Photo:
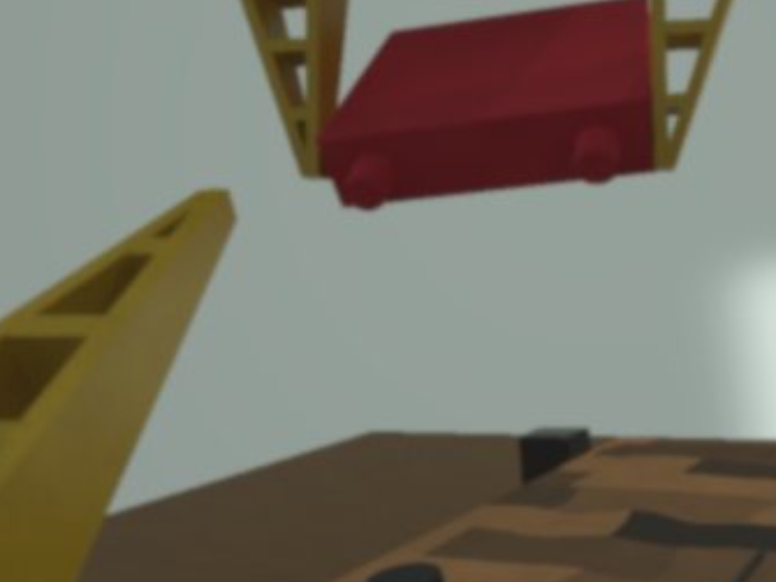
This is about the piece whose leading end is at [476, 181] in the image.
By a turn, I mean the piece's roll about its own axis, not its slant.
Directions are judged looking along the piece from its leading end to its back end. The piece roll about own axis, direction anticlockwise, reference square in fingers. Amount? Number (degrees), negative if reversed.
5.4
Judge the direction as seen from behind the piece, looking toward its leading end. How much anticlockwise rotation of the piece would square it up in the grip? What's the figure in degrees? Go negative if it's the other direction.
5.4
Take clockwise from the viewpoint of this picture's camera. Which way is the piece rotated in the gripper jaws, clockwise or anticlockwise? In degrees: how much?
5.4° anticlockwise
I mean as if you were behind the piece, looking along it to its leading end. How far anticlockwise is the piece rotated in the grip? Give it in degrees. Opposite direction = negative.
-5.4
